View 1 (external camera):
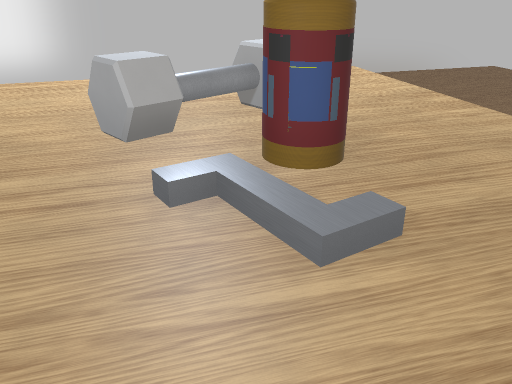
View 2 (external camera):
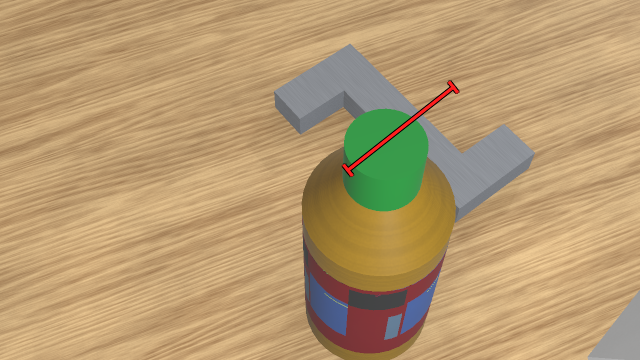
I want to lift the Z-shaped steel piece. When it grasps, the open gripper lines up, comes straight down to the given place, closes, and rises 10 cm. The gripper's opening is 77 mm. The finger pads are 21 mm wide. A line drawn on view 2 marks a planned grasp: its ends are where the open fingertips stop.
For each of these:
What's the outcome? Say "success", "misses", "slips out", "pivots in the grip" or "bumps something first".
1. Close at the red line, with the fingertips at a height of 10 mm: success
